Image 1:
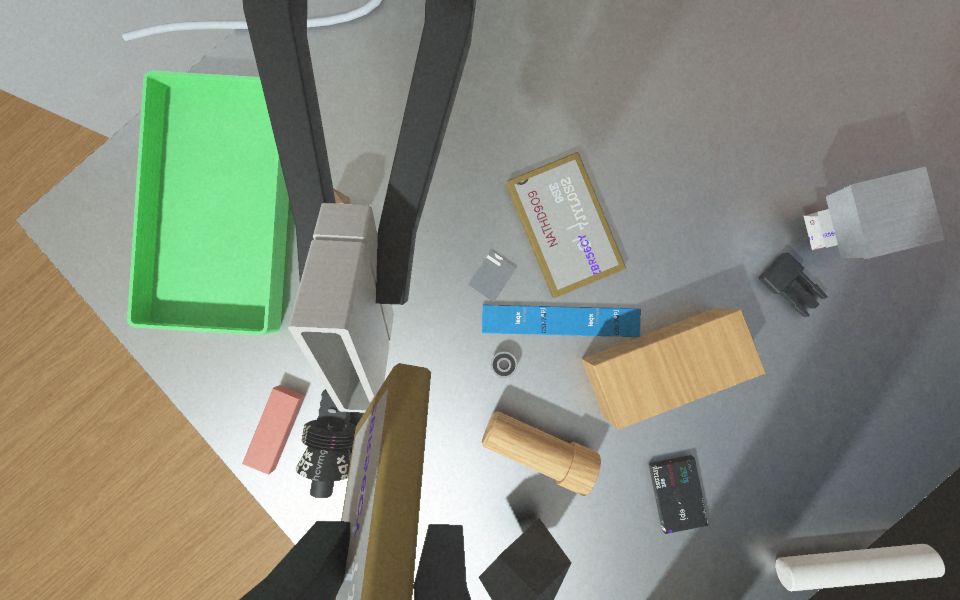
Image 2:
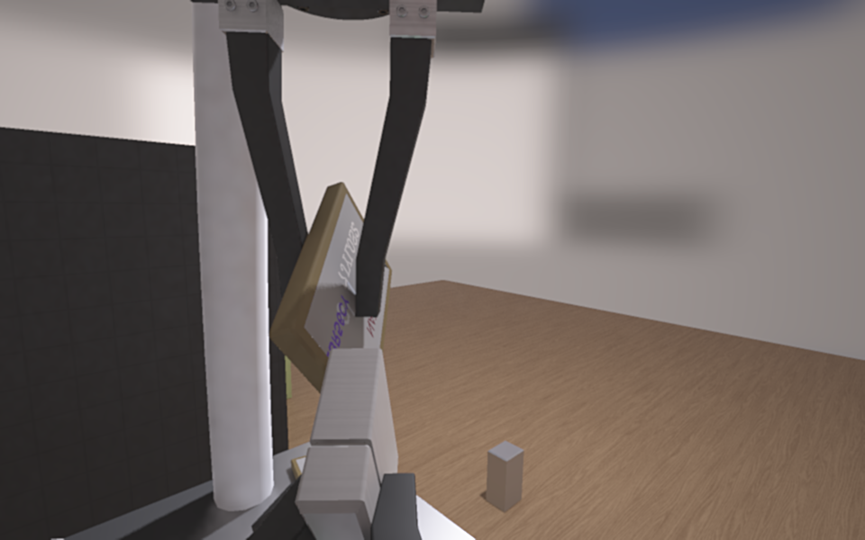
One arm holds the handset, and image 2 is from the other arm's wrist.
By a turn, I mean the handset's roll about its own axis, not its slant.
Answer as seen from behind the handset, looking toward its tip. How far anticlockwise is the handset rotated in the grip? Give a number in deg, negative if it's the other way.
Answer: -22
